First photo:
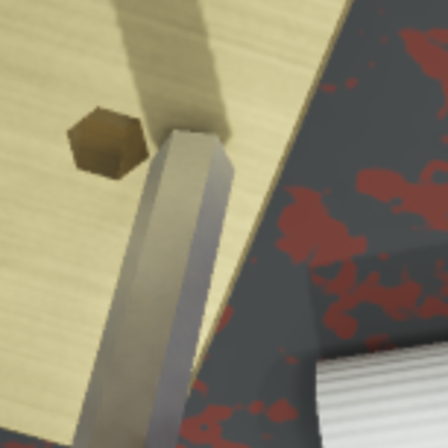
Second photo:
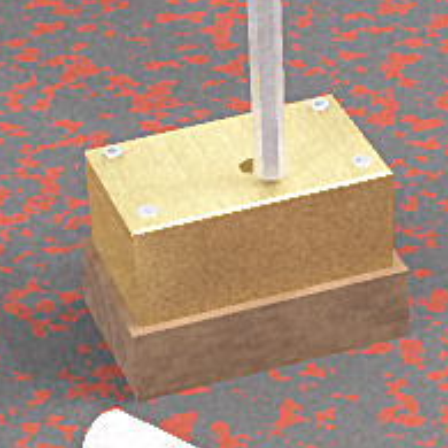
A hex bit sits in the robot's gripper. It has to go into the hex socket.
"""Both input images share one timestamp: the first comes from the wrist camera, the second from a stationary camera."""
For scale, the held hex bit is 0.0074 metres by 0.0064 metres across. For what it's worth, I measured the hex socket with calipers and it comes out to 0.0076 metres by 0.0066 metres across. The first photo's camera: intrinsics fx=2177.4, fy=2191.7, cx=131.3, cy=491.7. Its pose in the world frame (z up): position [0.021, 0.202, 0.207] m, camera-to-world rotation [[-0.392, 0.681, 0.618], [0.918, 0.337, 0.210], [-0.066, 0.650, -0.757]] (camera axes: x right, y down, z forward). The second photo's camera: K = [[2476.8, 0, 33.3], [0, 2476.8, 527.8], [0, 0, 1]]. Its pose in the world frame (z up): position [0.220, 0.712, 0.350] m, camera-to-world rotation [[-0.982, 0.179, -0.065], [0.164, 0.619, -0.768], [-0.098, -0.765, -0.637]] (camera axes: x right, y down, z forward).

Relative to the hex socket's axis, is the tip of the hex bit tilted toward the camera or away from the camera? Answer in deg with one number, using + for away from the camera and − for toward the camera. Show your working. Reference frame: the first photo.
Tip at [193, 163]
30 mm back along its center line: [146, 355]
If it were straight, that would be at [176, 376]
The difference has a component of 17.1 px toward the camera
At about 10.6 px/mm, that's 17.1 / 10.6 = 1.6 mm
Its rear end leans asin(1.6 / 30) = 3° that way, so its tip points away from the camera
=> 3

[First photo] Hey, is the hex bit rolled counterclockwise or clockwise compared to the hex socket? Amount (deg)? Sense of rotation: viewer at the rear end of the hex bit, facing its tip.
15° counterclockwise

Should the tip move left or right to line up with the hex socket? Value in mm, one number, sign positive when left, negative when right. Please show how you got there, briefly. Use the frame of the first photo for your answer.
Tip at [193, 163], hex socket at [108, 144]
Gap along the axis ≈ 1.4 mm
Pushed straight in, it lands at [194, 154]
Its miss has a component of 86.8 px right
Scale that way ≈ 11.54 px/mm
Offset = 86.8 / 11.54 = 7.5 mm
=> 7.5

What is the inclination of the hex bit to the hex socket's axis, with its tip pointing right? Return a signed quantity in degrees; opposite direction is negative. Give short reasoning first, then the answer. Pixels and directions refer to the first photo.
Tip at [193, 163]
30 mm back along its center line: [146, 355]
If it were straight, that would be at [176, 376]
The difference has a component of 32.5 px left
At about 13.24 px/mm, that's 32.5 / 13.24 = 2.5 mm
Its rear end leans asin(2.5 / 30) = 5° that way, so its tip points right
=> 5

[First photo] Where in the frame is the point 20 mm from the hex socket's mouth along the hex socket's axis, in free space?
[89, 278]

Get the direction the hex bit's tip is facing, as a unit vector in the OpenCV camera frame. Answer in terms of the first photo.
[0.14, -0.60, 0.79]

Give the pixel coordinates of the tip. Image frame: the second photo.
[270, 175]

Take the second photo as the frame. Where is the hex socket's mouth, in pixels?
[253, 166]

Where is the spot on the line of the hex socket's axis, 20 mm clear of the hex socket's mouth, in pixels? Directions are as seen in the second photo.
[250, 90]

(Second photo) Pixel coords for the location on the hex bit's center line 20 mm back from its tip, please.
[267, 94]

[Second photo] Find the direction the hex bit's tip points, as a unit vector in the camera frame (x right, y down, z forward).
[0.09, 0.82, 0.56]

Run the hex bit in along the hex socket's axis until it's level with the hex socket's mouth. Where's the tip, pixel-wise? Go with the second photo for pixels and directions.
[270, 180]
